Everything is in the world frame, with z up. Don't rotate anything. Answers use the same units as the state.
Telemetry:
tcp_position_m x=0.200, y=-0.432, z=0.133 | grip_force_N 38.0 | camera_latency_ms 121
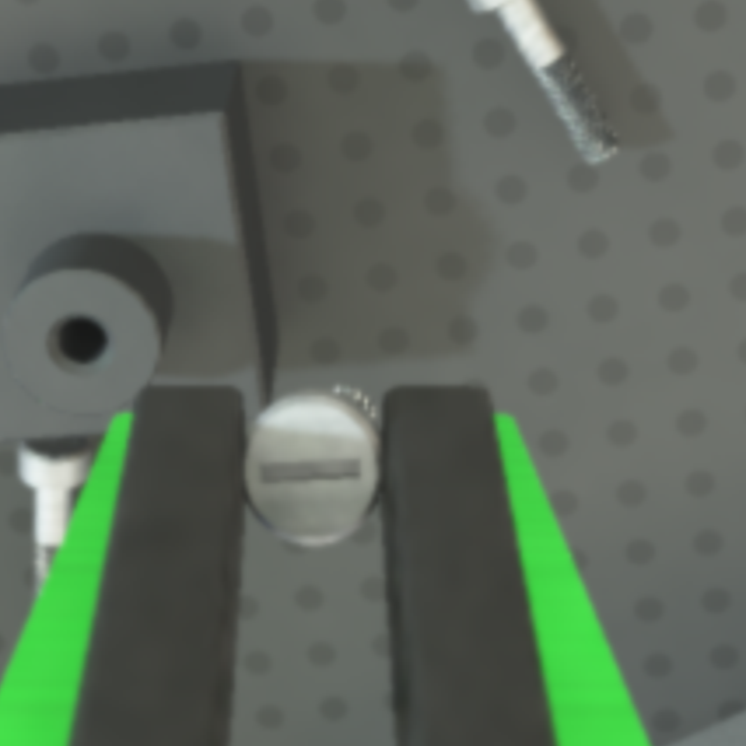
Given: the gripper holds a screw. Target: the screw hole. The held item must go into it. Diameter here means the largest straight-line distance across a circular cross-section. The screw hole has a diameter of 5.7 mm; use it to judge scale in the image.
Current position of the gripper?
x=0.200, y=-0.432, z=0.133
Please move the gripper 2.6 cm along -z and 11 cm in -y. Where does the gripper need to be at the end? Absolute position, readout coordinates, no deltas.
x=0.200, y=-0.542, z=0.107
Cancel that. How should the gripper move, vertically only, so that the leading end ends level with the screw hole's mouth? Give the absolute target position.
x=0.200, y=-0.432, z=0.089
